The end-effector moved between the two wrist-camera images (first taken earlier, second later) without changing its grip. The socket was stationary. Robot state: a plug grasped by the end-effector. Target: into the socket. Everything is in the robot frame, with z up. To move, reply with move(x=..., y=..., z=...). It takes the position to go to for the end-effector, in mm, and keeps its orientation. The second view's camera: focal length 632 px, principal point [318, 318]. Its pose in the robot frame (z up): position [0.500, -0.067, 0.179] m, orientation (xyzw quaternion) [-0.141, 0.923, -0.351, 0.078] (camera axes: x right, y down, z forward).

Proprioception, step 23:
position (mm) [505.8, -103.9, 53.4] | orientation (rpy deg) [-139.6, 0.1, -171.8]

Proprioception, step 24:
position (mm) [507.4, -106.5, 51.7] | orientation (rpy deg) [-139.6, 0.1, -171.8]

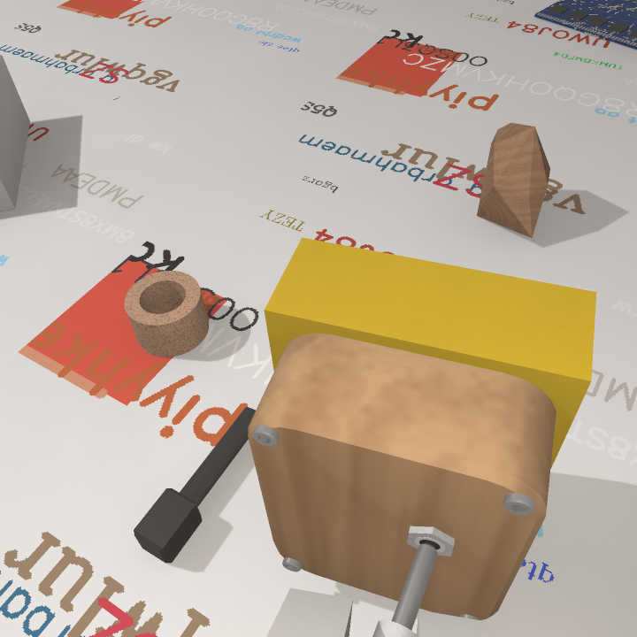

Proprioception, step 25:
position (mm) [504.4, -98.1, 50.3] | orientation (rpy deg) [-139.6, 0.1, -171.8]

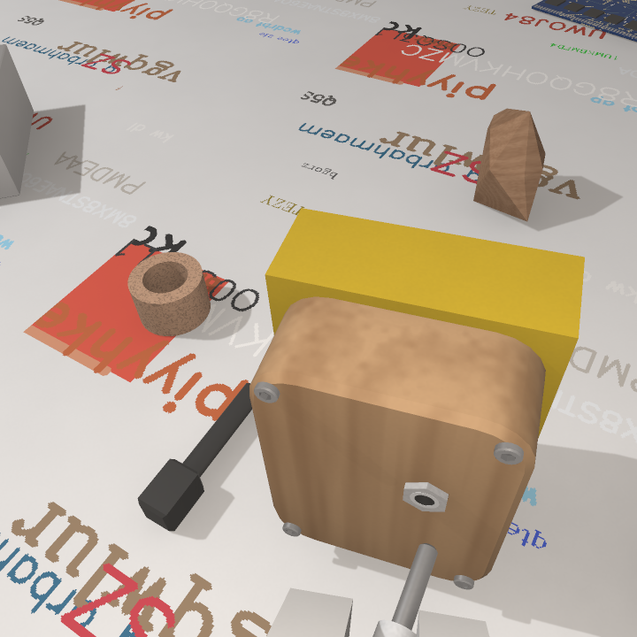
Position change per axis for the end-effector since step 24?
[-3.0, 8.4, -1.4]
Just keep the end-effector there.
move(x=504.4, y=-98.1, z=50.3)
